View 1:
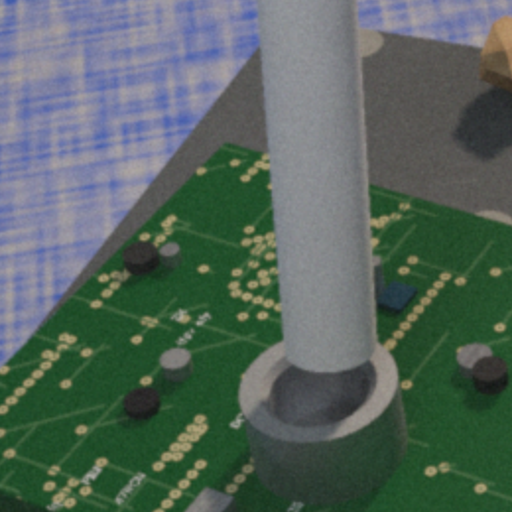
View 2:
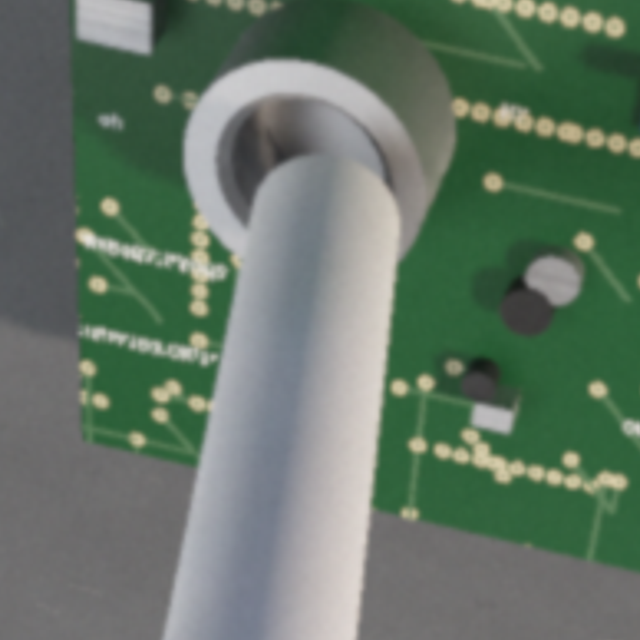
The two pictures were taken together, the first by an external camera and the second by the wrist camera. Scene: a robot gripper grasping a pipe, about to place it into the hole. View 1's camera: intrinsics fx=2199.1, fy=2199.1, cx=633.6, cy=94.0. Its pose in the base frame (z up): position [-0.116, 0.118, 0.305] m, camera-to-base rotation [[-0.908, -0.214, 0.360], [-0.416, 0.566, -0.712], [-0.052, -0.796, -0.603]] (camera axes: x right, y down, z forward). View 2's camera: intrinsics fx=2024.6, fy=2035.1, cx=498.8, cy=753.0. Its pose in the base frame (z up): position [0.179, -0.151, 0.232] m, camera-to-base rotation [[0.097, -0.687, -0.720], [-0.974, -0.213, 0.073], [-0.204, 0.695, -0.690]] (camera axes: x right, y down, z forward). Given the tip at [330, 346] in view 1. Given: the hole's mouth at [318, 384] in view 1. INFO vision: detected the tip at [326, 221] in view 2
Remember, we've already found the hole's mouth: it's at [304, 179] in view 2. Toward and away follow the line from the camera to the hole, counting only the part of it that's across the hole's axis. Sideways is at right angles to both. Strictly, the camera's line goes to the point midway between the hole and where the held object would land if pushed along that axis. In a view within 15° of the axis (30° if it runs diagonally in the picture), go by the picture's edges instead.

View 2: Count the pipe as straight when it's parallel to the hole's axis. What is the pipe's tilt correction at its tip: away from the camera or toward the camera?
The tip needs 5° toward the camera.

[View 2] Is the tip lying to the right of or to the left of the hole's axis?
Right

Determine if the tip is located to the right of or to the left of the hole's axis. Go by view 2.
Right
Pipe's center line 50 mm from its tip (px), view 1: [313, 86]
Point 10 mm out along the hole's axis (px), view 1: [310, 342]
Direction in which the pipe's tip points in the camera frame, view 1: [-0.01, 0.89, 0.46]
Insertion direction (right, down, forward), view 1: [0.05, 0.80, 0.60]
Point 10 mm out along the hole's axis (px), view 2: [278, 226]
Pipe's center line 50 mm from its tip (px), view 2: [280, 512]
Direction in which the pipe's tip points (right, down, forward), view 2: [0.02, -0.71, 0.71]
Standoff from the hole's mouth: 5.8 mm
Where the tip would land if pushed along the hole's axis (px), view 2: [339, 194]
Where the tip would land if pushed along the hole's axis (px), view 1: [335, 370]
